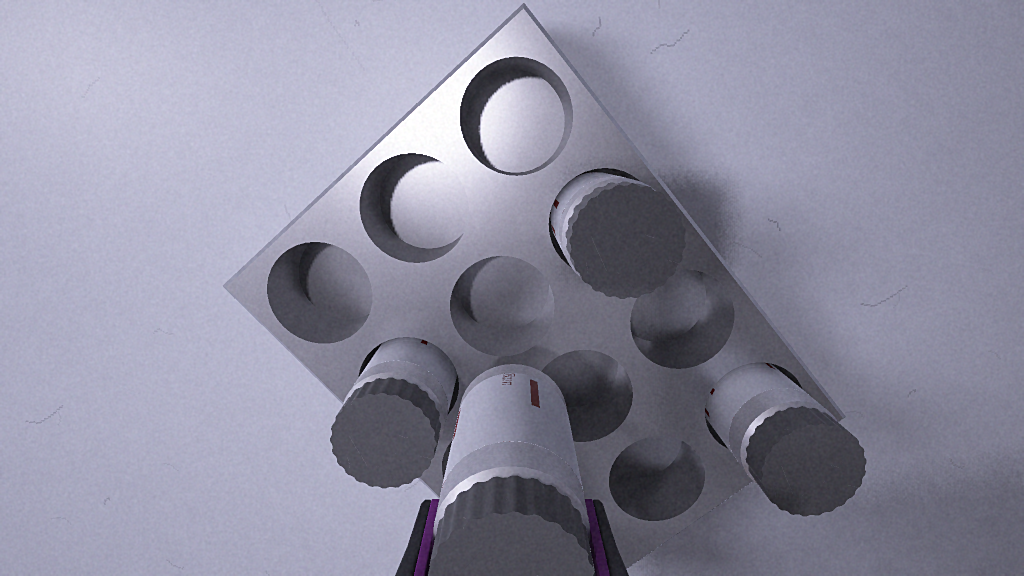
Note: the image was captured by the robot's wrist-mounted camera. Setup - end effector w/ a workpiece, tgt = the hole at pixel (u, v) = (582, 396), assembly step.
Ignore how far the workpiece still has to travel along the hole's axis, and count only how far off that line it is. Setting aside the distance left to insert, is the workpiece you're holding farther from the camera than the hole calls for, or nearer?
Nearer
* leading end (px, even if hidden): (513, 411)
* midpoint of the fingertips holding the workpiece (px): (512, 505)
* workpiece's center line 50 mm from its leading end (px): (512, 507)
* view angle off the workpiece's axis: 27°
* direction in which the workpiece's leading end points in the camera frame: [0.01, -0.24, 0.97]
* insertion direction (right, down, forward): [0.00, -0.24, 0.97]
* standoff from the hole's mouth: 32.5 mm
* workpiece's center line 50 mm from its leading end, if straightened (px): (513, 507)
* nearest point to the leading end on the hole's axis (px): (595, 439)
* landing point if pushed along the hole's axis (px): (512, 372)
